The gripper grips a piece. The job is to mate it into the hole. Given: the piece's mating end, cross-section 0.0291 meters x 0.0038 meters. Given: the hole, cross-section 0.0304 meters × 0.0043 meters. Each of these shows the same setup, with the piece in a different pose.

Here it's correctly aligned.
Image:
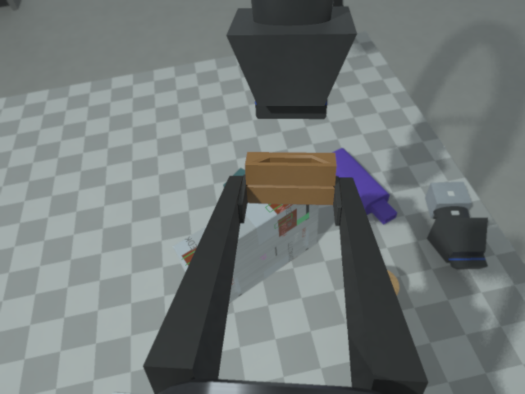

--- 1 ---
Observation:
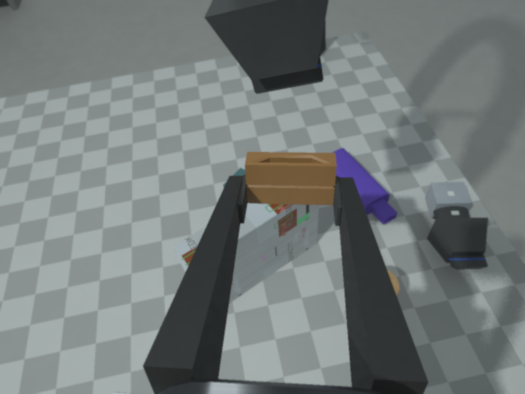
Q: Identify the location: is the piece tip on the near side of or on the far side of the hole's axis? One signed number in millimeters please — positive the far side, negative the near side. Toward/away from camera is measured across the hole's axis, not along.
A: +8.8
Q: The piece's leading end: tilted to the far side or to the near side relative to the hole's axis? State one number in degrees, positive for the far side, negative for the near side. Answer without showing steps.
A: +3.1
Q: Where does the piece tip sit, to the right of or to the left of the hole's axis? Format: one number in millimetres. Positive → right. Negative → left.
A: -0.9
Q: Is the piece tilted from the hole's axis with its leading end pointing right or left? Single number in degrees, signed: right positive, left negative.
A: +11.3

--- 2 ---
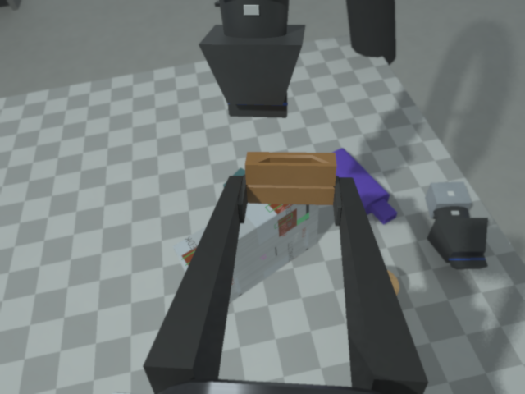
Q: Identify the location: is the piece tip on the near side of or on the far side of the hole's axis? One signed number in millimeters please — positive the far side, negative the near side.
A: +27.8
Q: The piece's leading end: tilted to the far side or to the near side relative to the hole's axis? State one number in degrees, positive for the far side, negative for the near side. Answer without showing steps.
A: -3.1
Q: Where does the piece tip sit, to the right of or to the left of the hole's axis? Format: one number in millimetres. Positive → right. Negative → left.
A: -14.7
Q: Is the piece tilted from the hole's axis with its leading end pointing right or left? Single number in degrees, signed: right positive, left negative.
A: -0.3

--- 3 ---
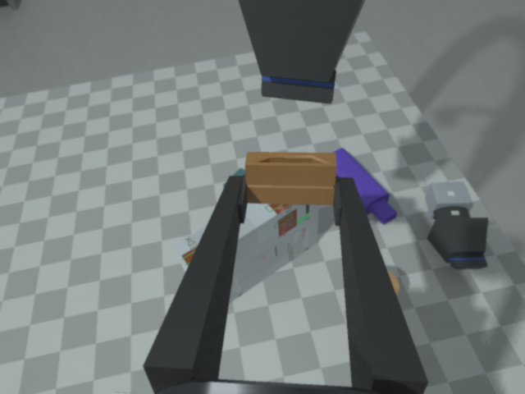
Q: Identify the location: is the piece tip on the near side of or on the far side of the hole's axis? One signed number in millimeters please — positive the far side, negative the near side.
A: -0.1
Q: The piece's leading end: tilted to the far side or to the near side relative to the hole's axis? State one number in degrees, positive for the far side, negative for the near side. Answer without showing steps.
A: -11.7
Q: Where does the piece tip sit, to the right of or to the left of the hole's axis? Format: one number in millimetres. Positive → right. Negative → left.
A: +2.3
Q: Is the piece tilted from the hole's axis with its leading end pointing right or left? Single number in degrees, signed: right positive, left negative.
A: -3.7

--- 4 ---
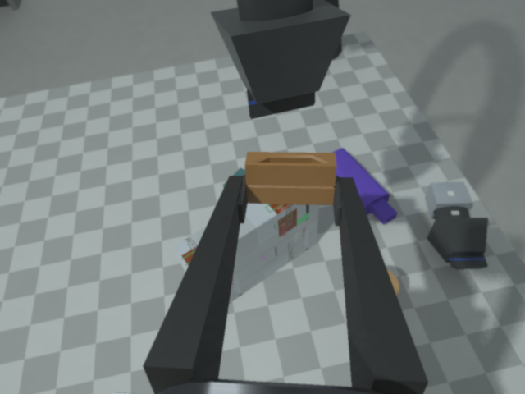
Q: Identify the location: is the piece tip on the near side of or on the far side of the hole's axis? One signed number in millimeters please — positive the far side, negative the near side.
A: +3.2
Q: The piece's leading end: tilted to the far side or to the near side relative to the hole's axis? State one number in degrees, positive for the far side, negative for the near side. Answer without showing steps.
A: -0.1
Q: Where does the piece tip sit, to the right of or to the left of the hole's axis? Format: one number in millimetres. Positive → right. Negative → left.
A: -3.9
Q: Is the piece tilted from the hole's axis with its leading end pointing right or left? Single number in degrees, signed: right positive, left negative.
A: +2.2
